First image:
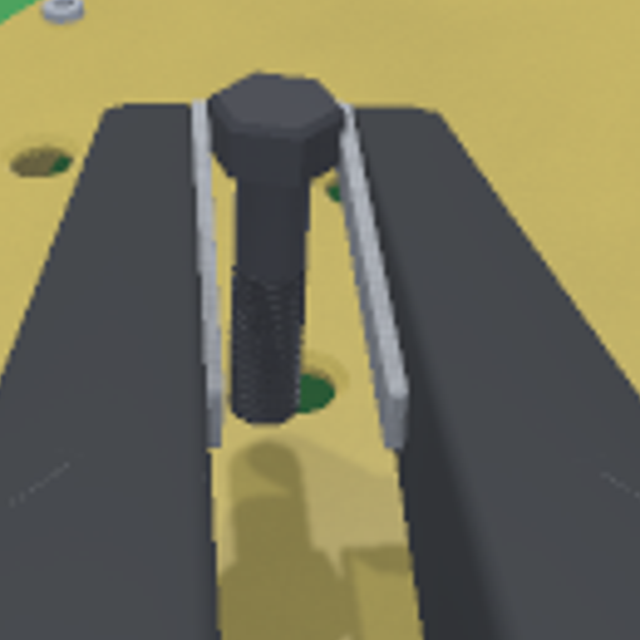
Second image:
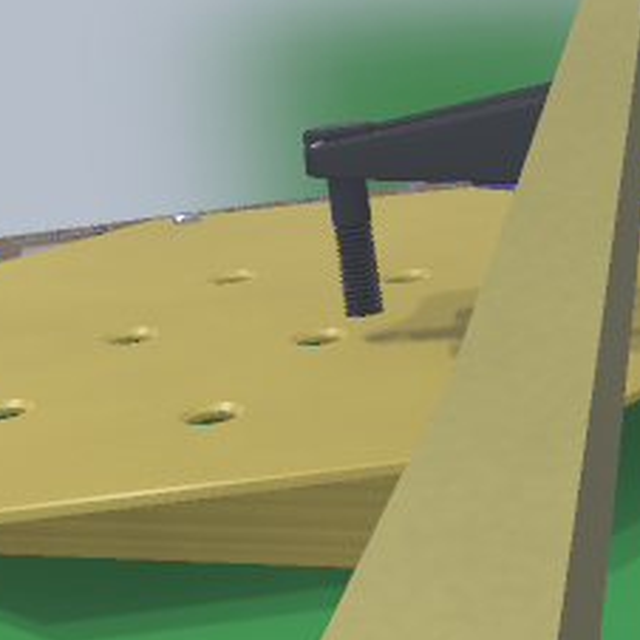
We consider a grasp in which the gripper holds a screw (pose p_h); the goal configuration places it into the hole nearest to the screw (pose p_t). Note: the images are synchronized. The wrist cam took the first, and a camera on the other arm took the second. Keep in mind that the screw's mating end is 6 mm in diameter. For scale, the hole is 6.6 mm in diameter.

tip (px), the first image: (263, 405)
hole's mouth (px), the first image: (297, 381)
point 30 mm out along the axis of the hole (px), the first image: (283, 77)
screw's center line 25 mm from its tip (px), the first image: (275, 137)
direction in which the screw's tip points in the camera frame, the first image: [0.00, 0.91, 0.43]
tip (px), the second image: (364, 313)
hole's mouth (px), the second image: (318, 336)
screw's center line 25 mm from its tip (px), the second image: (342, 147)
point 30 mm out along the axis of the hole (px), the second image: (293, 142)
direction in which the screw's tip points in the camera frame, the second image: [0.10, 0.98, 0.16]
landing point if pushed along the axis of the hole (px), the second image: (367, 338)
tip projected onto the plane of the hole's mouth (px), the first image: (265, 444)

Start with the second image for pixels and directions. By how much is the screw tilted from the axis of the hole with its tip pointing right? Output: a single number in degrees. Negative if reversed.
1

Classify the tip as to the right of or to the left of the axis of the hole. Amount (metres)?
right, 0.007 m

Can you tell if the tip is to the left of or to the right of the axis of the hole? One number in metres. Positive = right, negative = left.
0.007

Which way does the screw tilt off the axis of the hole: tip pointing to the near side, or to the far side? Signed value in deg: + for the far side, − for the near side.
-5

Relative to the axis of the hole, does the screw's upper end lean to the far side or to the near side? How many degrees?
far side, 5°

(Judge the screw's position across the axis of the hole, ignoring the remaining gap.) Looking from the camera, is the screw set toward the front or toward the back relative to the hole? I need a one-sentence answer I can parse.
It is set toward the front.

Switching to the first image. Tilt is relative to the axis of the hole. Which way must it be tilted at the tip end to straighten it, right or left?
right

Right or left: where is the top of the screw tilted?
right

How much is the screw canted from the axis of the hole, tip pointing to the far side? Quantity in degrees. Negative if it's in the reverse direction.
-2

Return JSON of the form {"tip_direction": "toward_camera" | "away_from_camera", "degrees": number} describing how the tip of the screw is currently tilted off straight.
{"tip_direction": "toward_camera", "degrees": 2}
